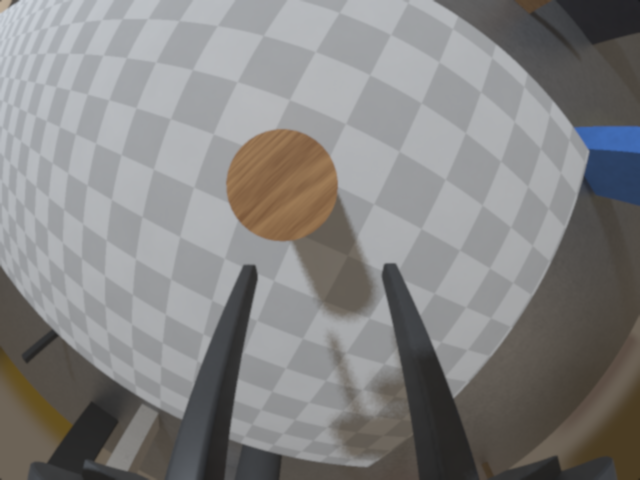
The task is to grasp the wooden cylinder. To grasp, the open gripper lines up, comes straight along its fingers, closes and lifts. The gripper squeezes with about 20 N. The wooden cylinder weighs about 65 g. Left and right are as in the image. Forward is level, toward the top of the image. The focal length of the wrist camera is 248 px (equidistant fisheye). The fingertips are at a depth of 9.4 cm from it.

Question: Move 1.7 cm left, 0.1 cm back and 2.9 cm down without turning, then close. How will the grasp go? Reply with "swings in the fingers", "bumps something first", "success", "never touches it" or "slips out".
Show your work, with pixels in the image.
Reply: Open fingertips: (238, 250) and (334, 250)
Their height above the table: 5.2 cm
Way in: clear.
Between the pads: nothing. They close 0.9 cm to the side of it.
Answer: never touches it

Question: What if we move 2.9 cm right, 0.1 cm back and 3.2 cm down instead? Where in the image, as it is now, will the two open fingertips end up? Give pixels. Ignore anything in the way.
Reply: (327, 248) and (418, 247)

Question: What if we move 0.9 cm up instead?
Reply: (251, 281) and (388, 279)

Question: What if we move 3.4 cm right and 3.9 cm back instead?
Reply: (340, 348) and (438, 339)

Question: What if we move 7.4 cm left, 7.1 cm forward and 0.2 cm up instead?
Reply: (104, 117) and (188, 90)
